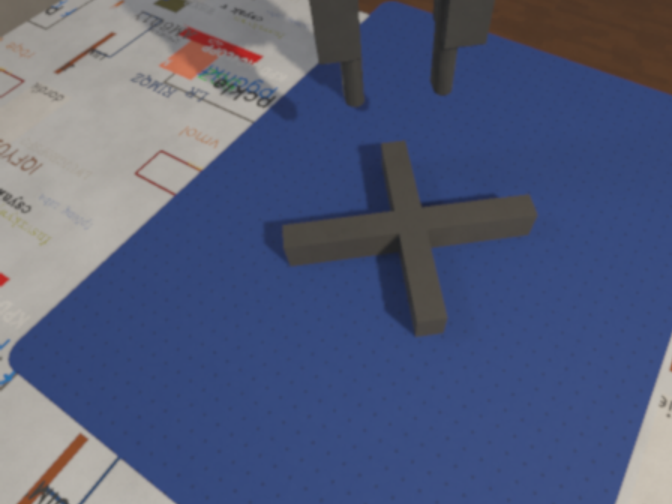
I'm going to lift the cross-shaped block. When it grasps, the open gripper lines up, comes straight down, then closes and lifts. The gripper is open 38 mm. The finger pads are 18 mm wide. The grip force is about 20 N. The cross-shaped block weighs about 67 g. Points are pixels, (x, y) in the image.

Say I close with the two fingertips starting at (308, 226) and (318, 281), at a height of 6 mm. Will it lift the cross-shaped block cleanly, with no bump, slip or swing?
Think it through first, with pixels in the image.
Way in: clear.
The fingers overlap it by 14 mm from their tips.
Width at the pads: 14 mm
Once gripped, the pads press on it head-on.
Weight: about 67 g
Center of mass: (409, 230), 57 mm horizontally from the middle of where it's gripped
The pads can hold that.
Answer: Yes
